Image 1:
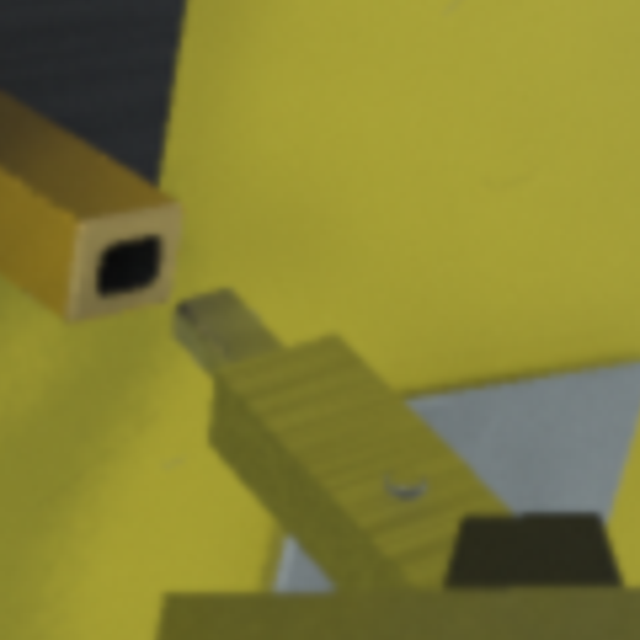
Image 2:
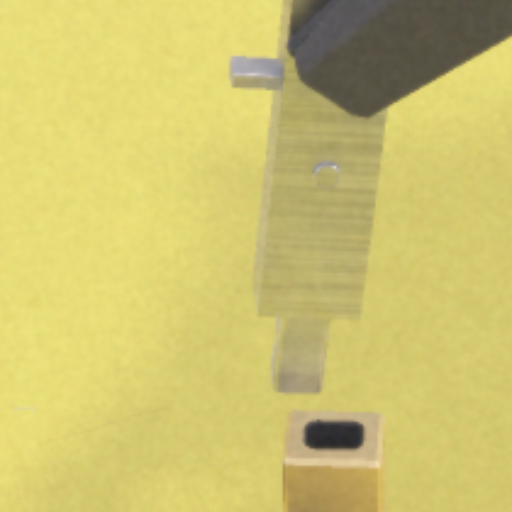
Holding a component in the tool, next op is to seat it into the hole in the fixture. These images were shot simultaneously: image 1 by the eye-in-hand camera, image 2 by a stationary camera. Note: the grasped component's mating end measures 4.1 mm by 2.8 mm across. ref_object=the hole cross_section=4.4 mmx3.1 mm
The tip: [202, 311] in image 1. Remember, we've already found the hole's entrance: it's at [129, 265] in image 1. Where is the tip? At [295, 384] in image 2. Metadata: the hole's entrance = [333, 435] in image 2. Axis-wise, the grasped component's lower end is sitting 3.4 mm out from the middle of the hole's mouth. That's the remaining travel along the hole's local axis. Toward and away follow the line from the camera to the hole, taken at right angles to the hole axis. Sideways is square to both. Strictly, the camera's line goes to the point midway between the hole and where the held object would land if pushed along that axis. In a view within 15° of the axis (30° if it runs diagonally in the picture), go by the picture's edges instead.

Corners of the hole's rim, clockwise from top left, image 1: [103, 247], [162, 236], [155, 283], [96, 295]
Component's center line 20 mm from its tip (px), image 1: [391, 515]
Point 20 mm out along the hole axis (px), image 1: [355, 414]
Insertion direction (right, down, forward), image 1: [-0.72, -0.41, 0.56]
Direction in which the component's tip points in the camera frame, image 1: [-0.60, -0.55, 0.58]
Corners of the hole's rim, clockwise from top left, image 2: [307, 421], [362, 423], [360, 448], [305, 446]
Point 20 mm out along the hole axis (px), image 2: [330, 235]
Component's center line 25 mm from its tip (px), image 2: [328, 107]
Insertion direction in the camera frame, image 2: [0.03, 0.80, 0.59]
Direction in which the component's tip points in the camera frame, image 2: [-0.10, 0.87, 0.48]
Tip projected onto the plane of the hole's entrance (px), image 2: [296, 417]
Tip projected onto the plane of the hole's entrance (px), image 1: [166, 288]
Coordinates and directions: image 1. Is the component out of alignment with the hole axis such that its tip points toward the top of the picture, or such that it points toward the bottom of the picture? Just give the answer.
Up
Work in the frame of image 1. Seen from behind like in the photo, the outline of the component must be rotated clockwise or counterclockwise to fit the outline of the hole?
clockwise
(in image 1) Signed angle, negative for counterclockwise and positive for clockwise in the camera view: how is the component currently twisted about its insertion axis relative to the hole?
-9.1°
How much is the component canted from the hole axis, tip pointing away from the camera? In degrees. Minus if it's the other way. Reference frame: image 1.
+0.7
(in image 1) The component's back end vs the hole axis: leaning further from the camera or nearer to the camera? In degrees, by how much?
Nearer, 0.7°
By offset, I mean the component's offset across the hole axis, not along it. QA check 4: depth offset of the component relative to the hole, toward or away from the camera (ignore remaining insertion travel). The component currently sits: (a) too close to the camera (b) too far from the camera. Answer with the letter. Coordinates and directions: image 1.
b
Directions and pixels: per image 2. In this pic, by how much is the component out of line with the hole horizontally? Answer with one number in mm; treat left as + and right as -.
+2.9 mm
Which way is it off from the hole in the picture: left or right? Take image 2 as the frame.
Left
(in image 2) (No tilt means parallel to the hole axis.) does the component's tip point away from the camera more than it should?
no
